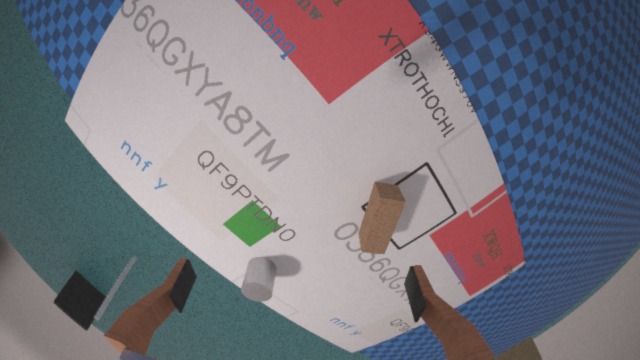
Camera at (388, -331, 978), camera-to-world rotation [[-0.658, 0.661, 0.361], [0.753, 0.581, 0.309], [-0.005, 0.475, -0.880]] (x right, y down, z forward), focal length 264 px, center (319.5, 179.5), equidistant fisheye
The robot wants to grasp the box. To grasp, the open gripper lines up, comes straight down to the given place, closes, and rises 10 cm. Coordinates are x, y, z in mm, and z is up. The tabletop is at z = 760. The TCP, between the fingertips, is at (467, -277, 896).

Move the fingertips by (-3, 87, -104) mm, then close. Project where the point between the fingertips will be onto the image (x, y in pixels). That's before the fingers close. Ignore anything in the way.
(381, 228)

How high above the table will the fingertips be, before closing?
32 mm

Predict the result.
The fingers miss it, and close on air.
